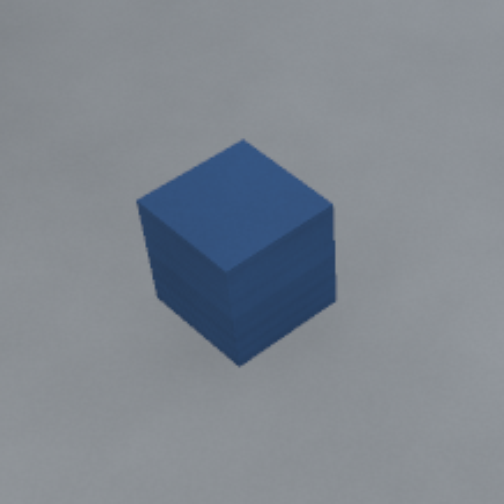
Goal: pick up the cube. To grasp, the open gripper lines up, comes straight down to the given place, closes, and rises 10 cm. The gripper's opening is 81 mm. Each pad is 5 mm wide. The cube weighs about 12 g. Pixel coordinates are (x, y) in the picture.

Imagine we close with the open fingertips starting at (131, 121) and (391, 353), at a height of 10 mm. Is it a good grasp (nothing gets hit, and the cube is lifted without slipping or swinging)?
Yes.
